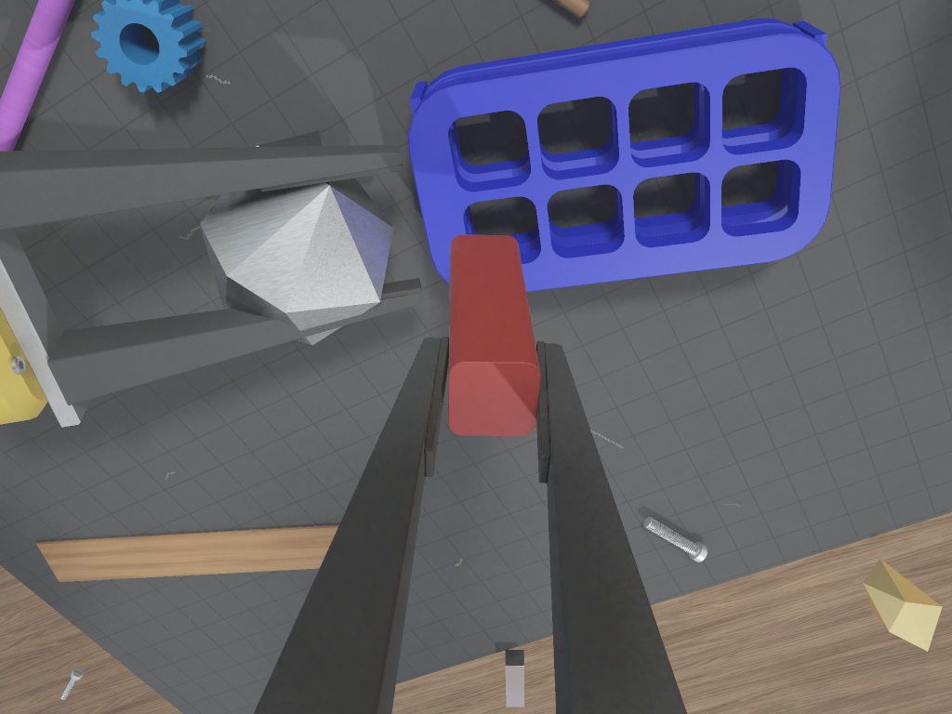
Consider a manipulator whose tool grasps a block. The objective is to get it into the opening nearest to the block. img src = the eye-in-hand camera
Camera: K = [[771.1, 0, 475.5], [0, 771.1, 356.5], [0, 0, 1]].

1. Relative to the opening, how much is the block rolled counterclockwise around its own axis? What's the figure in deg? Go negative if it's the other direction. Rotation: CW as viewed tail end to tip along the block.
-11
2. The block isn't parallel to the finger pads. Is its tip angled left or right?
left
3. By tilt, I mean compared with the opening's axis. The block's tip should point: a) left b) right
b
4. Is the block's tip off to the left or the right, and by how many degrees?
The left, 4°
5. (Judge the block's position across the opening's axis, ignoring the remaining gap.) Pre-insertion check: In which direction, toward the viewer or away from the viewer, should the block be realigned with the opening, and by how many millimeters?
Away from the viewer, 2.3 mm
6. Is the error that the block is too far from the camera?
No
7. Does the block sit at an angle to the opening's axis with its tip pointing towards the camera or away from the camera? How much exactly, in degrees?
1 deg away
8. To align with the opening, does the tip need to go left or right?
right
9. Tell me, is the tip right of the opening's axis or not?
no
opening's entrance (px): (502, 233)
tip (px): (483, 266)
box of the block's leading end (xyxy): [449, 234, 519, 296]
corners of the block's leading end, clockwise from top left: (450, 234), (519, 235), (515, 296), (449, 295)
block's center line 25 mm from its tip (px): (487, 311)
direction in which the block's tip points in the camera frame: [-0.02, -0.53, 0.85]
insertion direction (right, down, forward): [0.04, -0.54, 0.84]
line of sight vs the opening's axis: 24 deg
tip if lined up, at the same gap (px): (501, 274)
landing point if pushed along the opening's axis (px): (486, 225)
